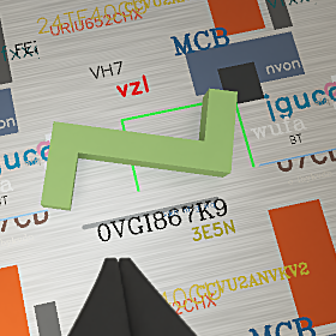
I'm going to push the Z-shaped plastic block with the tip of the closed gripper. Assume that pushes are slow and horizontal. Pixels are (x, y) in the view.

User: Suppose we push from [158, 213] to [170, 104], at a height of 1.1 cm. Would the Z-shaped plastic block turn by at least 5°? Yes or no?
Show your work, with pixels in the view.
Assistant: In the view, it goes mostly up.
The center of mass is at [139, 149].
The push's line passes right of the center of mass.
Pushing up, right of the center of mass, turns it counterclockwise.
Answer: Yes
